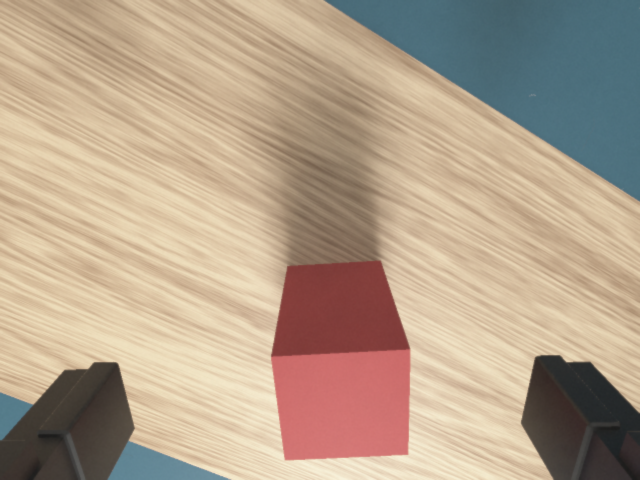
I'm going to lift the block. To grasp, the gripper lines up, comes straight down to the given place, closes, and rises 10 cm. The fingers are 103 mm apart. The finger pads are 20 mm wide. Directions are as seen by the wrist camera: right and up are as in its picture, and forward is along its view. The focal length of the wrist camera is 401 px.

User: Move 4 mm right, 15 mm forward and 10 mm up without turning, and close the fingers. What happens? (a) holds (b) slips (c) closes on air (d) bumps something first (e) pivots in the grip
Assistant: a

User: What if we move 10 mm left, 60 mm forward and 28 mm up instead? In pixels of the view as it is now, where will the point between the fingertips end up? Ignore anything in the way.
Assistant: (299, 268)

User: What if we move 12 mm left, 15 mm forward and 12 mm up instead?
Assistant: (285, 334)
